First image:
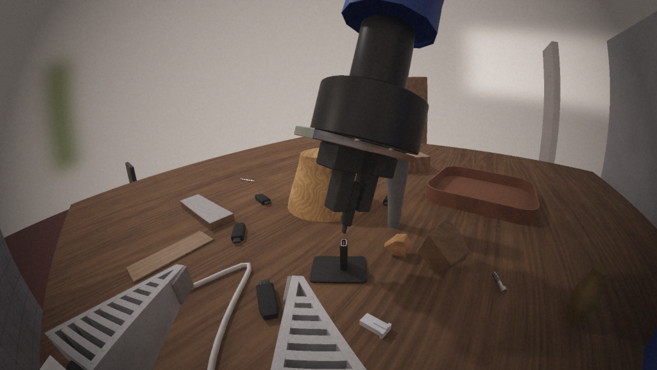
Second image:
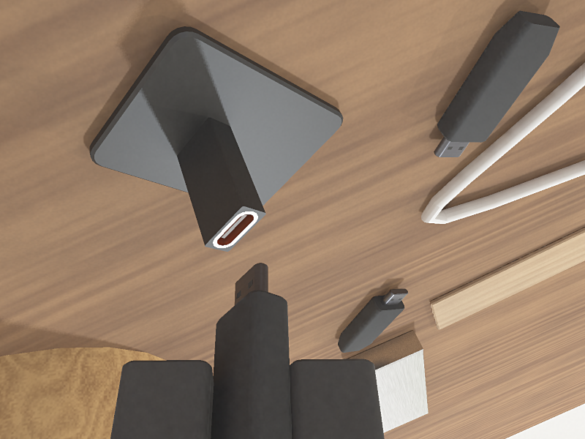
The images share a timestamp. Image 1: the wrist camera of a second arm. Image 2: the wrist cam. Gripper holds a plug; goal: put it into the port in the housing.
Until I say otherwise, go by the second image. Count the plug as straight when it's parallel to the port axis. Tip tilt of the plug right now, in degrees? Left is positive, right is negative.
-17°
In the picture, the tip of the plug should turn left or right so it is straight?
left
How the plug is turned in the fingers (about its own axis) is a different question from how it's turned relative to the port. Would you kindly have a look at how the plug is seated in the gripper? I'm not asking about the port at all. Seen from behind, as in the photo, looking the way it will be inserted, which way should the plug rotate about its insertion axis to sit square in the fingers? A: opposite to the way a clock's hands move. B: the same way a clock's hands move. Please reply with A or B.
A
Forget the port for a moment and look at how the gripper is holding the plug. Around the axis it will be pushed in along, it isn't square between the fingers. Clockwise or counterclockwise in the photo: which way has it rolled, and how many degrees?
clockwise, 31 degrees
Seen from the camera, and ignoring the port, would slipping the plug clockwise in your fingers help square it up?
No
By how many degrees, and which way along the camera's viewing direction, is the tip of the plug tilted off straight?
5° away from the camera
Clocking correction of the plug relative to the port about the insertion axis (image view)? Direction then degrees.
CW 8 deg
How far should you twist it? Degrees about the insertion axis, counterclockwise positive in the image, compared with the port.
-8
